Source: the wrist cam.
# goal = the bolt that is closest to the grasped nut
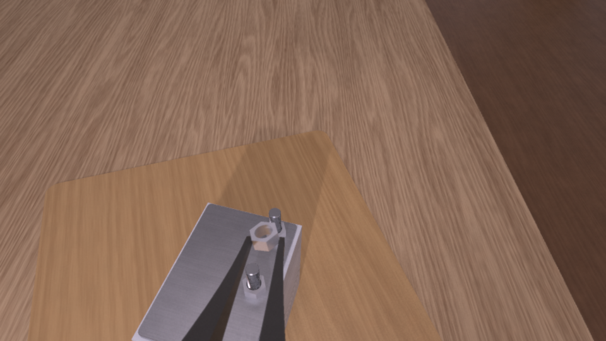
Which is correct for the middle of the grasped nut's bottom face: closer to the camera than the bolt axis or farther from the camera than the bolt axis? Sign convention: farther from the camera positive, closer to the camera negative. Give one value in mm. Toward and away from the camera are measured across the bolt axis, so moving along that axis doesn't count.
-6.2

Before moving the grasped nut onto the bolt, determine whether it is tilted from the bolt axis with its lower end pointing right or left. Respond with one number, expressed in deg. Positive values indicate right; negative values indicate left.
9

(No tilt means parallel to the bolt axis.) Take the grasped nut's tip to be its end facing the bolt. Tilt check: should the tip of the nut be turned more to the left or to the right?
left

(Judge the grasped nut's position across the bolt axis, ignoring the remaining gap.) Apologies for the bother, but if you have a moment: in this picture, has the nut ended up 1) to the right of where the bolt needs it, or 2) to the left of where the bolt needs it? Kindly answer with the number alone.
1

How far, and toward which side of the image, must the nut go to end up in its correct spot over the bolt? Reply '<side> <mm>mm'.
left 8.9mm

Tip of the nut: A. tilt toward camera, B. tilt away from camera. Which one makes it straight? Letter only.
B

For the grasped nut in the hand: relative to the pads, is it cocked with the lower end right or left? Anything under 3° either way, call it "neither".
right
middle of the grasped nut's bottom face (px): (266, 241)
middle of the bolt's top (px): (252, 268)
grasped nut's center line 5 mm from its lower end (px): (264, 234)
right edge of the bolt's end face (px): (258, 267)
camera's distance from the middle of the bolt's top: 23.5 cm
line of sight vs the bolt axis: 29°
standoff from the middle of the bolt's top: 36.0 mm
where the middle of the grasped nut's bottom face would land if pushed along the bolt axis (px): (268, 276)
